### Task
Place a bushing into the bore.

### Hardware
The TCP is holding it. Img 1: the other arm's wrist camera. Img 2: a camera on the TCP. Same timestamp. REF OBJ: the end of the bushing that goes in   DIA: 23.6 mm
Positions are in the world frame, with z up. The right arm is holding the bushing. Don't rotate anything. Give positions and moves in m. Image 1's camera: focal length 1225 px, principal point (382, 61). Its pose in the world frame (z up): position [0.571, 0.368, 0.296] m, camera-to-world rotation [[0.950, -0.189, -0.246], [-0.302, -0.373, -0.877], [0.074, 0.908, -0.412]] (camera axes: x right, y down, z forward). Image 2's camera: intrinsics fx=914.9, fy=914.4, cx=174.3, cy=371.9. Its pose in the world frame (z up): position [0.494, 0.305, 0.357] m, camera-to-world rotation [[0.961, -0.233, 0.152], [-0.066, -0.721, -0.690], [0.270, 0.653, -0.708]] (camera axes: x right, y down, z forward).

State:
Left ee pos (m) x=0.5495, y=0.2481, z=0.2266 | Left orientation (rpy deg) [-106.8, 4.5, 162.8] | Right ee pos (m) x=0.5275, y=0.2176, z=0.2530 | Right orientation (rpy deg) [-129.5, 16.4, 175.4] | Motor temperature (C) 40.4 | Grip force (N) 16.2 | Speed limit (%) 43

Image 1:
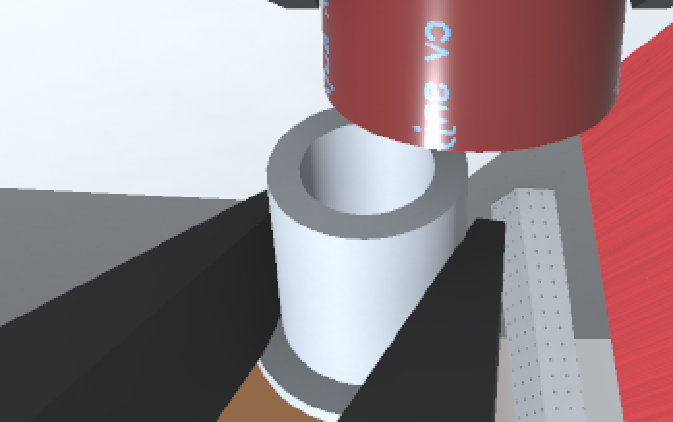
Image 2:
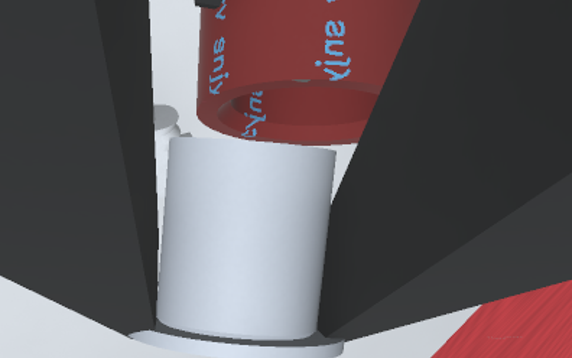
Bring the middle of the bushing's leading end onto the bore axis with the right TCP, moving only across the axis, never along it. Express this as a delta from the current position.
x=0.0106, y=-0.0084, z=-0.0048
